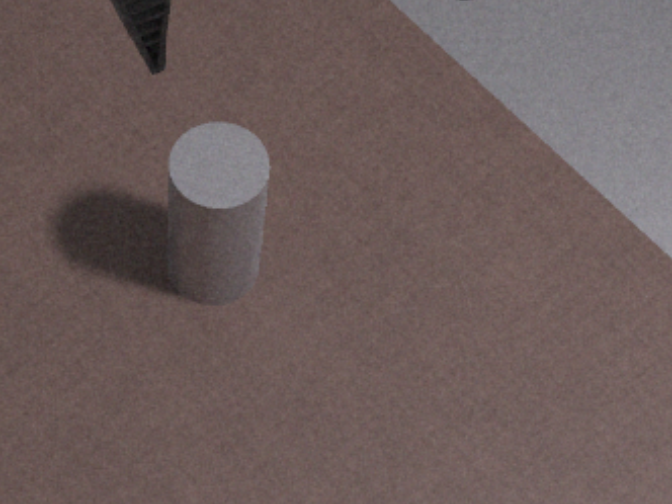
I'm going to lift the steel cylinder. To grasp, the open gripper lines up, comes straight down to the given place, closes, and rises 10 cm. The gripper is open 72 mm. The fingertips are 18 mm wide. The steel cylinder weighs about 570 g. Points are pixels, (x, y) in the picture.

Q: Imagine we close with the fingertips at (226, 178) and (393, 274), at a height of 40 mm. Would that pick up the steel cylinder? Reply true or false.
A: false
